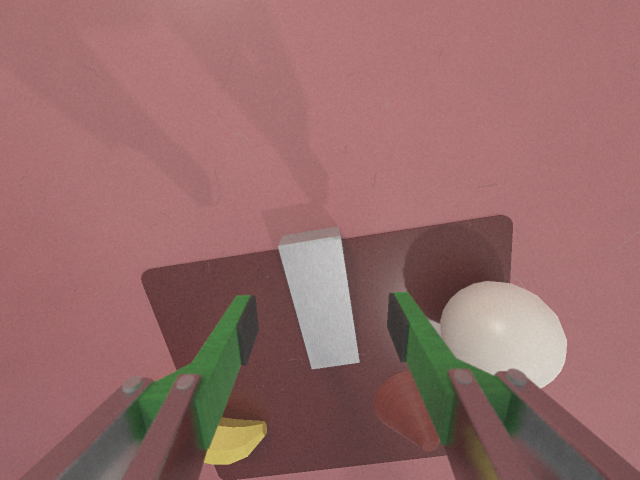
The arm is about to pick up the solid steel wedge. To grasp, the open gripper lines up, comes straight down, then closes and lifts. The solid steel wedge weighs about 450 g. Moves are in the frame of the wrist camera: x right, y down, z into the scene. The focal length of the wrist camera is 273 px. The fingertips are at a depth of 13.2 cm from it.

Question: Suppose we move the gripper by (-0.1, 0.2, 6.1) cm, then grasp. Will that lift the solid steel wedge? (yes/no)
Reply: yes
